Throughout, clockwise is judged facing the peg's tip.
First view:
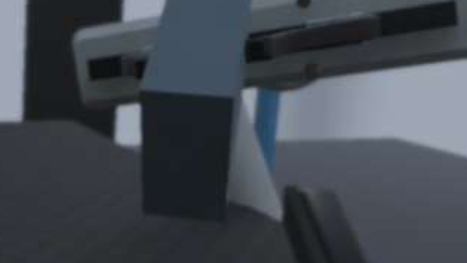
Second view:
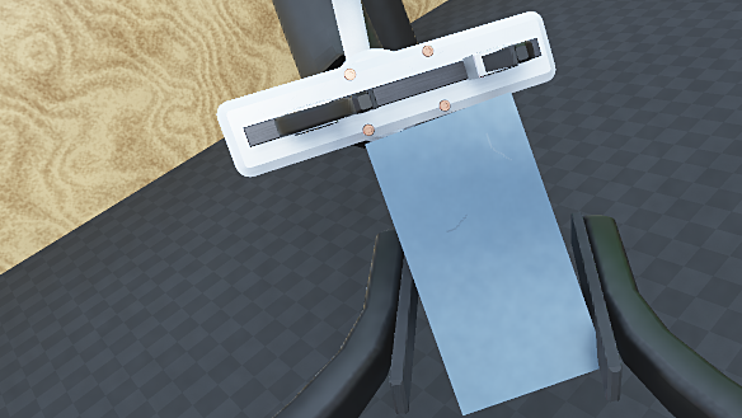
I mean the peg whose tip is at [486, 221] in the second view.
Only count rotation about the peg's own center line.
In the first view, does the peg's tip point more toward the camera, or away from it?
Toward
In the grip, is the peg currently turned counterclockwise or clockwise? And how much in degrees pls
Clockwise, 15.7 degrees
